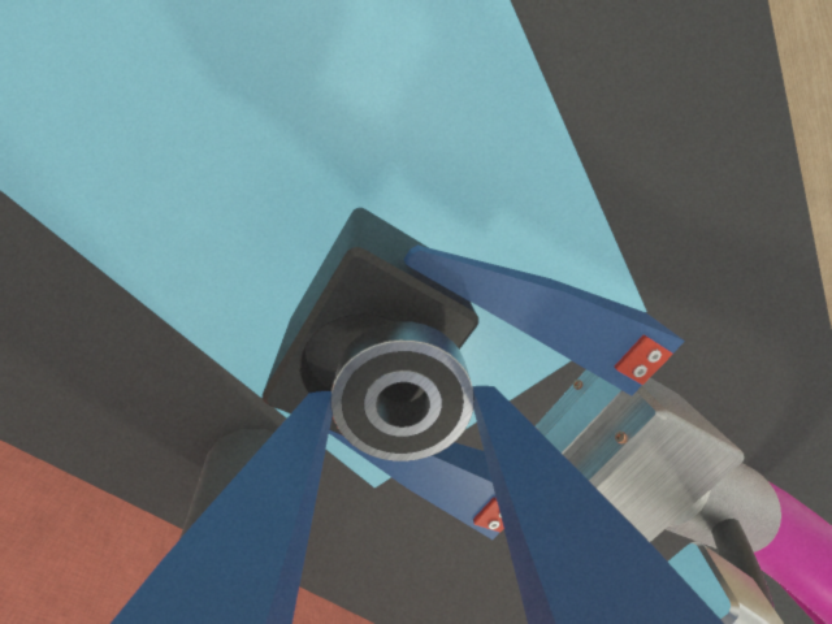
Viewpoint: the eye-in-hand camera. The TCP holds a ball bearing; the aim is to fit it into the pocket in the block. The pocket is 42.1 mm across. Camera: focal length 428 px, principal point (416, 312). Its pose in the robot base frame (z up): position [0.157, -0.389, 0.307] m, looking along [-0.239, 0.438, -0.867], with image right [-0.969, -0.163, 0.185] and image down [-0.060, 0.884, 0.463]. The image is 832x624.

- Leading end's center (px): (402, 381)
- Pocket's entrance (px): (363, 370)
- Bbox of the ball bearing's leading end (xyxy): [336, 321, 467, 434]
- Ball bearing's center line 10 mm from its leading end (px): (402, 399)
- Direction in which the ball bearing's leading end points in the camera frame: [-0.05, -0.39, 0.92]
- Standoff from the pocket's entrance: 12.3 mm
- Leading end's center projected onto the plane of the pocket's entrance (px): (399, 360)
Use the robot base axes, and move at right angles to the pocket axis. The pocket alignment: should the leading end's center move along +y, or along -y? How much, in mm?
+y, 5.0 mm
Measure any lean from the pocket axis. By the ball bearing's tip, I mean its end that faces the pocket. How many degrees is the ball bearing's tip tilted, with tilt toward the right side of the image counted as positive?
3°
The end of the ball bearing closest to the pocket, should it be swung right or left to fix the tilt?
It should be swung left.
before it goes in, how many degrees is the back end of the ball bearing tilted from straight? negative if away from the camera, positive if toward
+3°
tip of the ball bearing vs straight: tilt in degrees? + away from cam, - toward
+3°
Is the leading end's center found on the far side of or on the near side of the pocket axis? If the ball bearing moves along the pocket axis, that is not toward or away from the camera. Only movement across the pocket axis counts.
Near side
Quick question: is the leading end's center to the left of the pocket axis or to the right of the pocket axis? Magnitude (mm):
Right, 12.5 mm
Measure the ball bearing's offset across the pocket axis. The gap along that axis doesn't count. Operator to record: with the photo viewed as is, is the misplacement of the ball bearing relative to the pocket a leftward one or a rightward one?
Rightward
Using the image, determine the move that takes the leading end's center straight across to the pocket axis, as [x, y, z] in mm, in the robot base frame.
[11.8, 5.0, -0.9]
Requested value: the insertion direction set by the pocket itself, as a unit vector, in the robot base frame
[-0.09, 0.03, -1.00]
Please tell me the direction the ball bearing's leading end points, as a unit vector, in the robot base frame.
[-0.15, 0.07, -0.99]
